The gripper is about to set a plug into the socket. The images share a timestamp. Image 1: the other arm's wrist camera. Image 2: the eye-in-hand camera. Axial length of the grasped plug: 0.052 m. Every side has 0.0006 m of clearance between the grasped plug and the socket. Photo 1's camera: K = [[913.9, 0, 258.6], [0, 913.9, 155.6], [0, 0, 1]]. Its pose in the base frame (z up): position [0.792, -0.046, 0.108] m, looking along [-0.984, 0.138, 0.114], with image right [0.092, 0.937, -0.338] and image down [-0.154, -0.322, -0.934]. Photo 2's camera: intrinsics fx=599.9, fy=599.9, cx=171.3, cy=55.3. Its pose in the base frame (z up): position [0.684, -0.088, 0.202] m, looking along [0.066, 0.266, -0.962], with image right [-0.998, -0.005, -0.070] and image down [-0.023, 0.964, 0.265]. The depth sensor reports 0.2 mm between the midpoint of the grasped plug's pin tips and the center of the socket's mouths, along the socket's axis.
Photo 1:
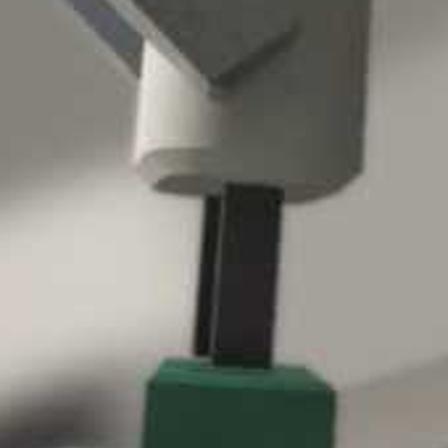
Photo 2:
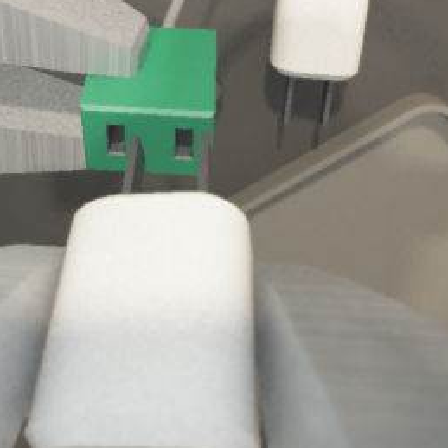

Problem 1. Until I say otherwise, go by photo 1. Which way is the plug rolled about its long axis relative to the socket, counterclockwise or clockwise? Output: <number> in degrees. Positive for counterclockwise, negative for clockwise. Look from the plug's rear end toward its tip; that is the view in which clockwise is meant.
10

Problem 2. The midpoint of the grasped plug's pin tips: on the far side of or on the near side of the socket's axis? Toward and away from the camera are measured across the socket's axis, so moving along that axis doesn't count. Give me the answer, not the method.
Far side

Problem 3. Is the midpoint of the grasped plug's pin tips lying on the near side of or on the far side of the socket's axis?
Far side

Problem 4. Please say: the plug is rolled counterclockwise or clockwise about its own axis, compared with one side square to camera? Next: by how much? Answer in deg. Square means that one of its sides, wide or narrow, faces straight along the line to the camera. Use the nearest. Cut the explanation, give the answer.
Counterclockwise, 11 degrees

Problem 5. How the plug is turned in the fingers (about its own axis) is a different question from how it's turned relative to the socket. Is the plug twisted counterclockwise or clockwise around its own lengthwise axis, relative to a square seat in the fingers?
Counterclockwise

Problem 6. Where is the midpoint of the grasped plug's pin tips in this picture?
(229, 363)

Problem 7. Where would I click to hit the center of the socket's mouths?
(232, 367)

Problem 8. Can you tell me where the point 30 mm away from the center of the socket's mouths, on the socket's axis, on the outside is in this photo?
(250, 86)

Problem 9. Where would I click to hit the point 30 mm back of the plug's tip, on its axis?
(248, 93)

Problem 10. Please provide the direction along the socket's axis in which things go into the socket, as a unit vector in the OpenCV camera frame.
[-0.06, 0.99, -0.16]

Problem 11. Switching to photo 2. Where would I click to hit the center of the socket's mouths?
(149, 142)

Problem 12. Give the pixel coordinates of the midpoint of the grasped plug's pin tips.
(172, 143)

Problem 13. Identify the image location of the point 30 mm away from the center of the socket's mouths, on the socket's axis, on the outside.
(130, 293)

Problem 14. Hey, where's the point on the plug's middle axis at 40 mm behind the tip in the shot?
(152, 366)

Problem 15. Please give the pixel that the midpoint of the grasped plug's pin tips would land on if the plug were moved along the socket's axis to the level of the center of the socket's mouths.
(172, 142)

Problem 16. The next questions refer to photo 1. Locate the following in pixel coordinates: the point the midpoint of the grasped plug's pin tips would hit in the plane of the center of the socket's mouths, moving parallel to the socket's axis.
(228, 364)
